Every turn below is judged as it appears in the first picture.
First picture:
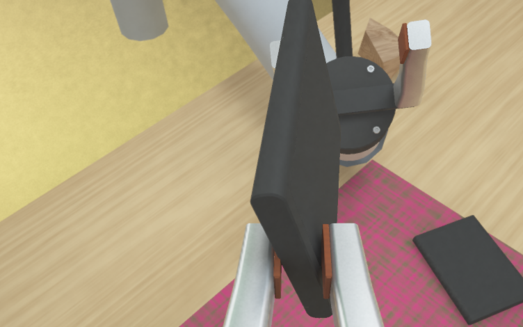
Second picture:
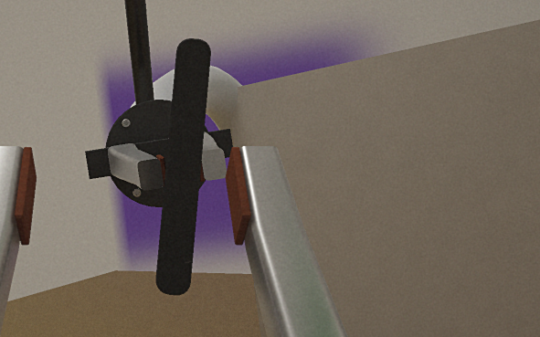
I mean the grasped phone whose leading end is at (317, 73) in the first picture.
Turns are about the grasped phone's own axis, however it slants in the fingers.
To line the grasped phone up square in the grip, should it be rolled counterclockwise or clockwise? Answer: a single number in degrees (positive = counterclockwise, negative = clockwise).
-14
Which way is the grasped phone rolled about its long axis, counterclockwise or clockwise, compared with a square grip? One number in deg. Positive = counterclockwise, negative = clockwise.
14
